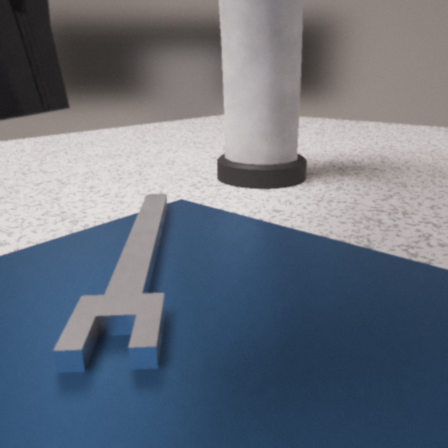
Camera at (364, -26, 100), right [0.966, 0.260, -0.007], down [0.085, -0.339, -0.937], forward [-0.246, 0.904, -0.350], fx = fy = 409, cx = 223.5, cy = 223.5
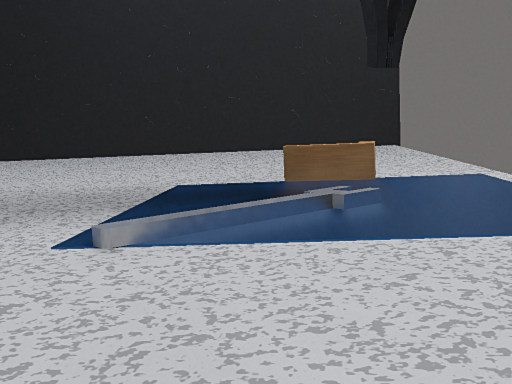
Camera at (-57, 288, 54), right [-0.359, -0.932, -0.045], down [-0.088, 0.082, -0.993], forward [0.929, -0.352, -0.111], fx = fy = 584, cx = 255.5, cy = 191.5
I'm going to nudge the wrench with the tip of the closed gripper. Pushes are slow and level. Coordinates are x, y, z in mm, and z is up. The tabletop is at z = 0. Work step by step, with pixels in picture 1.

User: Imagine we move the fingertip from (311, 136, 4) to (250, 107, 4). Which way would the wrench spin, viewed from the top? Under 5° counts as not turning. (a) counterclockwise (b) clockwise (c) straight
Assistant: Center of mass: (139, 255)
Path: (205, 289) to (53, 303)
Looking along the push, its line passes 43 mm left of the center of mass.
Pushing on the left turns it clockwise.
Answer: b
